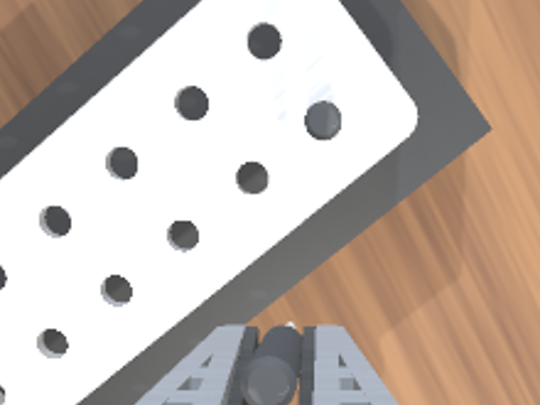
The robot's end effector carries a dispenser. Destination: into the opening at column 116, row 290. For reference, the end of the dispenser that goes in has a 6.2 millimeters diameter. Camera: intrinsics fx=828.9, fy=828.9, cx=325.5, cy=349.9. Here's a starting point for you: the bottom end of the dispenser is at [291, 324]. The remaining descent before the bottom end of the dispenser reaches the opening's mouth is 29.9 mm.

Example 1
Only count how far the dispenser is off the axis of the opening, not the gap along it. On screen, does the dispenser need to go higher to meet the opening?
Yes
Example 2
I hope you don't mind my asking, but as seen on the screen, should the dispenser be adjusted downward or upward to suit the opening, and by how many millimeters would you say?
Upward, 0.9 mm
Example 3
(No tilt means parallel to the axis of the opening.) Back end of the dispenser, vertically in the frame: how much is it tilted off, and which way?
7.9°, up
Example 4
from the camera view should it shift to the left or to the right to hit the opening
to the left
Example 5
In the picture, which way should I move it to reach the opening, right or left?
left
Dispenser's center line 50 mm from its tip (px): [277, 361]
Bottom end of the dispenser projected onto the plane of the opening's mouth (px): [296, 294]
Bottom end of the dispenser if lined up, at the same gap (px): [82, 320]
